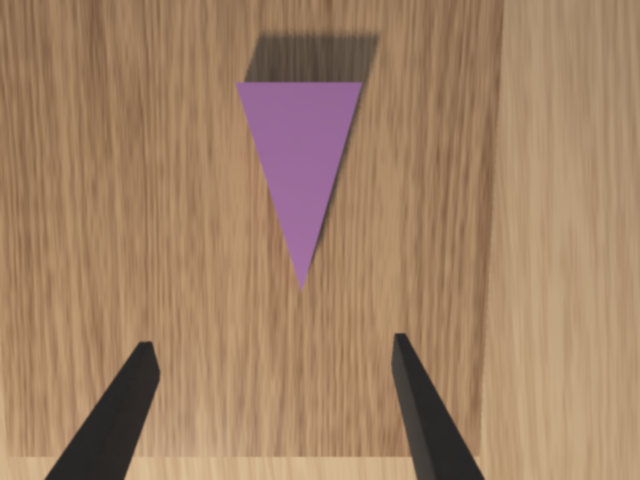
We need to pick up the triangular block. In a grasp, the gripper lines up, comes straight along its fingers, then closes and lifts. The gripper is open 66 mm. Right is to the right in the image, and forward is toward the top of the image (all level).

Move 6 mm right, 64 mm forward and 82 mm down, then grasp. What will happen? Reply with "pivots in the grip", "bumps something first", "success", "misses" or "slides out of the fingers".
success

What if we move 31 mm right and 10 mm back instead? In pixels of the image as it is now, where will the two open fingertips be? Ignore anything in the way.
[269, 389] and [500, 380]

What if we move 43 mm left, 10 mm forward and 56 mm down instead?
[95, 284] and [260, 279]
